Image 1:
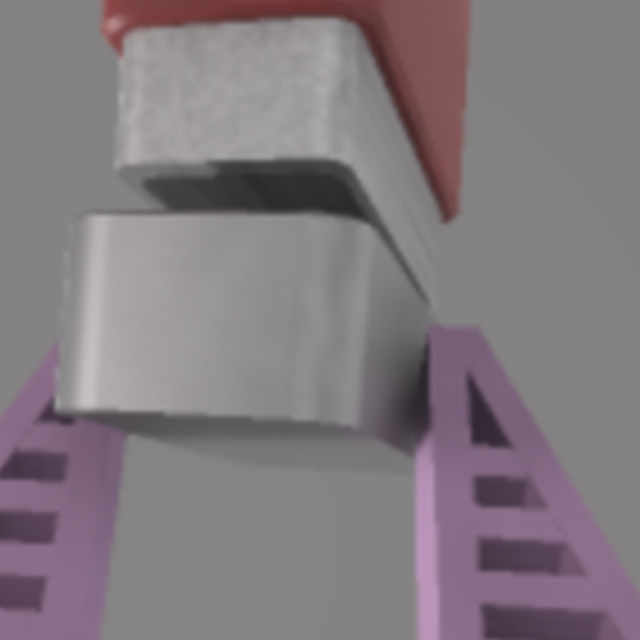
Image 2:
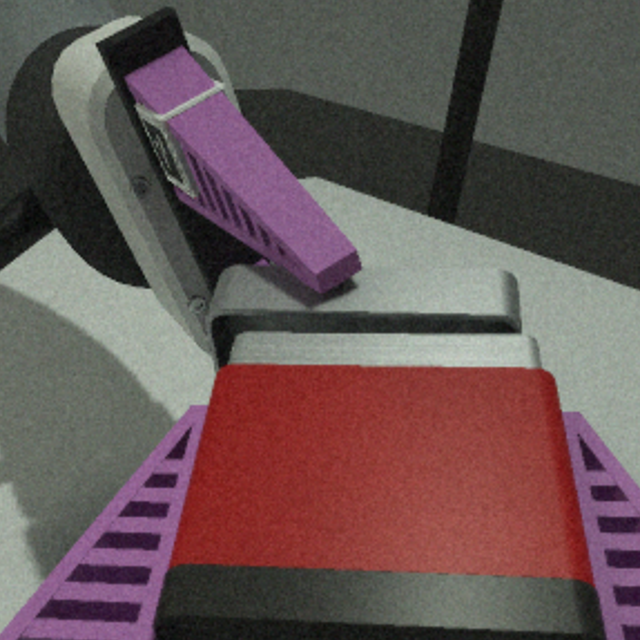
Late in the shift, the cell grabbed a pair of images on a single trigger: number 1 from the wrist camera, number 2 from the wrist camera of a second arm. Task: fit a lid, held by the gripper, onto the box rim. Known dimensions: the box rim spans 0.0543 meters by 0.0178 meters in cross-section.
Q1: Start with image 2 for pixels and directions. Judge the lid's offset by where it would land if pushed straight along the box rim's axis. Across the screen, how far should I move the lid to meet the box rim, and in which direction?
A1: 4.4 mm to the right
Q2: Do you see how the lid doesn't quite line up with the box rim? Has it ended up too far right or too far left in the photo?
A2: It's ended up too far left.
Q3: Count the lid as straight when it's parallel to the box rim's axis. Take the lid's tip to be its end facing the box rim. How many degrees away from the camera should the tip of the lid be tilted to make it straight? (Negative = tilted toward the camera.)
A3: -2°
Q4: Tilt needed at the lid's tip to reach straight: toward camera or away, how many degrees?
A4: Toward, 2°
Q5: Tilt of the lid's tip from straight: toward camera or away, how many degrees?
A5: Away, 2°
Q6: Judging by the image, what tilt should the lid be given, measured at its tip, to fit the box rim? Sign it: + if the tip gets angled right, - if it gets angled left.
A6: 2°
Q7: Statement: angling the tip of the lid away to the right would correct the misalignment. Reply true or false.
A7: true
